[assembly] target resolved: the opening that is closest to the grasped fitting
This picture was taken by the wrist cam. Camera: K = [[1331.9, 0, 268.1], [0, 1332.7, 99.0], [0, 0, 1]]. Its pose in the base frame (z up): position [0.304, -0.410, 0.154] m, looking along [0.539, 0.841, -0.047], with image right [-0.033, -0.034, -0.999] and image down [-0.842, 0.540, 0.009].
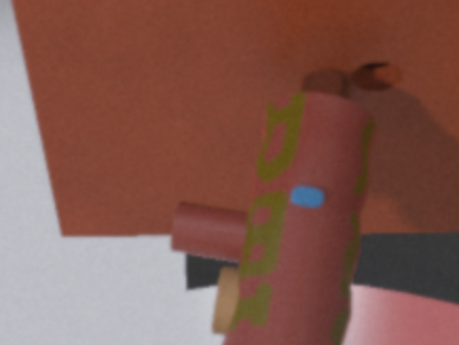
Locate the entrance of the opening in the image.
(376, 76)
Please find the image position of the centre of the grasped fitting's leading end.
(326, 83)
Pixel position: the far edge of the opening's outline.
(377, 91)
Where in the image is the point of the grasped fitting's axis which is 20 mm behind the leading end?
(300, 243)
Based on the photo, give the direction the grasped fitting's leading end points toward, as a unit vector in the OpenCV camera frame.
[0.16, -0.85, 0.50]
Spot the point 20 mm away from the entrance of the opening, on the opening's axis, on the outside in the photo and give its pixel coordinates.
(391, 235)
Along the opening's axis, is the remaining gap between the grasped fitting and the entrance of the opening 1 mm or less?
Yes
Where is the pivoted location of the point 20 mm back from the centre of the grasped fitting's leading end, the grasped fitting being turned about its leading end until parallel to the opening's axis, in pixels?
(337, 242)
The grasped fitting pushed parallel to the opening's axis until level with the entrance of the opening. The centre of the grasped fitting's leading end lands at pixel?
(326, 78)
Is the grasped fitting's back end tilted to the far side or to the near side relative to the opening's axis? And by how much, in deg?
1 degree to the far side
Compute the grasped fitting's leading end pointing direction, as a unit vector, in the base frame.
[0.98, -0.04, -0.19]
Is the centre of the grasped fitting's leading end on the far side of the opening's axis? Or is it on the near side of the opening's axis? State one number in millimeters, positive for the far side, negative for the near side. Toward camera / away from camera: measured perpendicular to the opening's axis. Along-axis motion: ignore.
-0.6
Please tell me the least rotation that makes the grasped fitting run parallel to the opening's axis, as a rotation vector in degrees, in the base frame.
[0, -11, 2]
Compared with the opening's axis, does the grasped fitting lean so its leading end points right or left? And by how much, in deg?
11 degrees right
